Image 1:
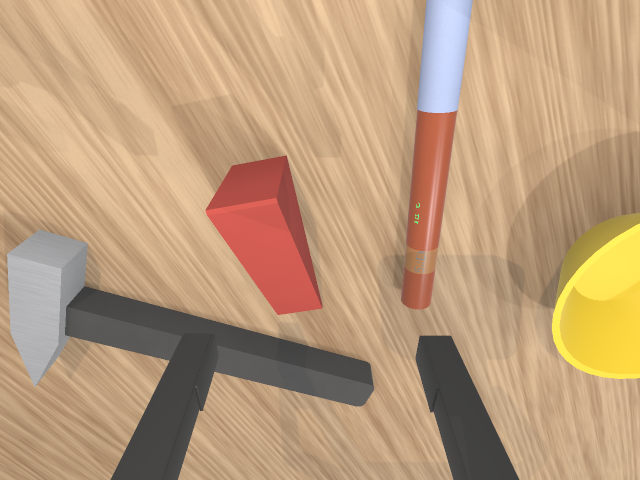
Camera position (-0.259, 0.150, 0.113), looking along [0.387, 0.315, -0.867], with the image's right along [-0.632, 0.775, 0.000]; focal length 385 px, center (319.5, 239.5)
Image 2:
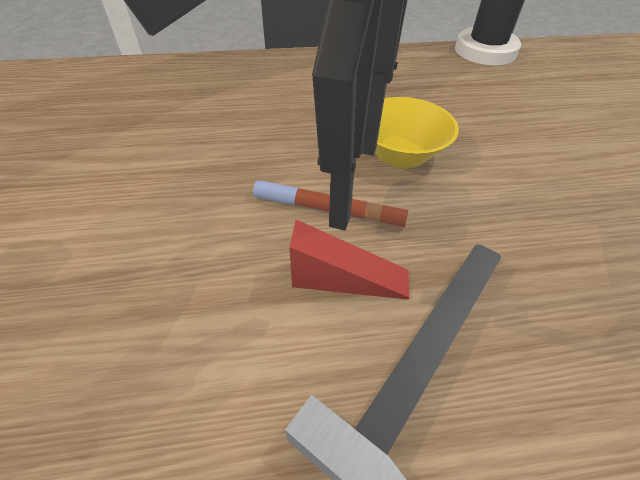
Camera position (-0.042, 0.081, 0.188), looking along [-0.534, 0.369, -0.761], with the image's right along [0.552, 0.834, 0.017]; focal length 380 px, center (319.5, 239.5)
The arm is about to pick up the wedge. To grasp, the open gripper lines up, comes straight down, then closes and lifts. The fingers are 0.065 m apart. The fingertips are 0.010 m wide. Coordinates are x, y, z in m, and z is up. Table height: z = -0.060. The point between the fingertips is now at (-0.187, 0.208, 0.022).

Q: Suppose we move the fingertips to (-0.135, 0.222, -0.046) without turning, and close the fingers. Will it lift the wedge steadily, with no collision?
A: No.

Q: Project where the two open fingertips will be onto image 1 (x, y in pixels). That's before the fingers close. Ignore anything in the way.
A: (216, 319) and (336, 320)

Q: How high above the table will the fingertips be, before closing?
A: 0.014 m
